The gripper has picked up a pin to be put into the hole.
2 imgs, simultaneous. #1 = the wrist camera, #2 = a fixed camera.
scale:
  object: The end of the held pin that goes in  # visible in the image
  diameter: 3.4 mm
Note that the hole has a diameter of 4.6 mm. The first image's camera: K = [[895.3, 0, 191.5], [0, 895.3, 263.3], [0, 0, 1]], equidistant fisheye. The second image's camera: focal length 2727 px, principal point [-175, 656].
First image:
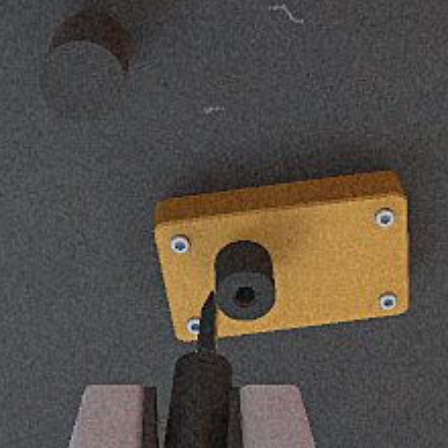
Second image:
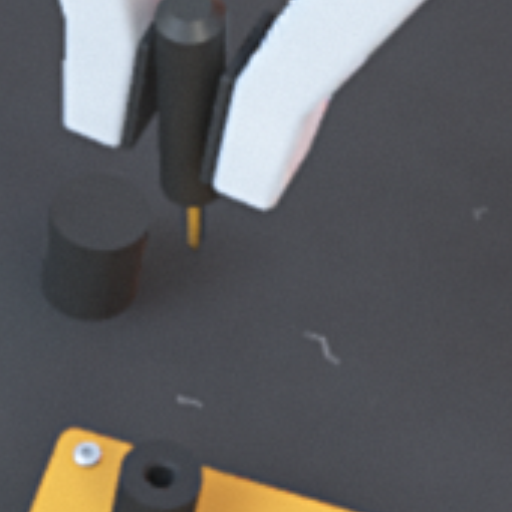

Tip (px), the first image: [212, 291]
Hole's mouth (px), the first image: [245, 296]
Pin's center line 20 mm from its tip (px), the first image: [203, 375]
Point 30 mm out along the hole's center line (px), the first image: [253, 387]
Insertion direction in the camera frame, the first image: [0.00, -0.56, 0.83]
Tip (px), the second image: [194, 252]
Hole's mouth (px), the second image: [161, 473]
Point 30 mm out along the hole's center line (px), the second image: [187, 356]
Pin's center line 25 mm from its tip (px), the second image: [192, 155]
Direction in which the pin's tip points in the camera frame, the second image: [0.13, 0.44, 0.89]
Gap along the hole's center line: 27.4 mm
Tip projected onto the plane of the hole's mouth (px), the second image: [171, 362]
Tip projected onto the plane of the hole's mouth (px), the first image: [209, 214]

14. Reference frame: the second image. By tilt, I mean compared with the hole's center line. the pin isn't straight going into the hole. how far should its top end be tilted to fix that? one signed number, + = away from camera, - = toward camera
+7°

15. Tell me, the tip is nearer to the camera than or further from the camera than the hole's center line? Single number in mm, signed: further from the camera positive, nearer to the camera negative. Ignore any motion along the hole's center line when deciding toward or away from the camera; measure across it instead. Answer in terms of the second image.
+22.5

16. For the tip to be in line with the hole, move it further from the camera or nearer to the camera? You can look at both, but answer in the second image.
Nearer

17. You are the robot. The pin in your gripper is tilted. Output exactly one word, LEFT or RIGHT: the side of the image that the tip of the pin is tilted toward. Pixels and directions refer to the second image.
RIGHT

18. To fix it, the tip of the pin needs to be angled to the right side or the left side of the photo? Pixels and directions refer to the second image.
It needs to be angled to the left side.

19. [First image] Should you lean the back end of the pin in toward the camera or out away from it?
toward

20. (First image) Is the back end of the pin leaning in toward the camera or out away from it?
away
